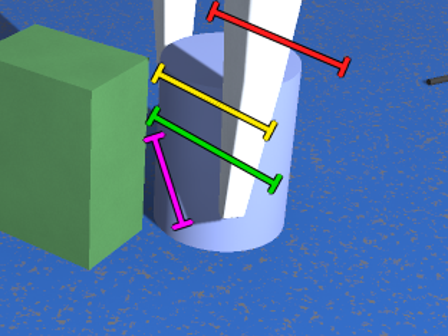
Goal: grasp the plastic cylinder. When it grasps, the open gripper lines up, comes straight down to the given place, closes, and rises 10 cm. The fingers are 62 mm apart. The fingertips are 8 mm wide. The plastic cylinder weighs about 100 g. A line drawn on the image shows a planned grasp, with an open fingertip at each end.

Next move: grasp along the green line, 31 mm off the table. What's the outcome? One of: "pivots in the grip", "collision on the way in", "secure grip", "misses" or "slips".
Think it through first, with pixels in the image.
Open fingertips: (153, 116) and (275, 184)
Way in: clear.
The fingers overlap it by 32 mm from their tips.
Width at the pads: 46 mm
Once gripped, the pads press on it about 10° from head-on.
Weight: about 100 g
Center of mass: (224, 140), 8 mm horizontally from the middle of where it's gripped
The pads can hold that.
Answer: secure grip
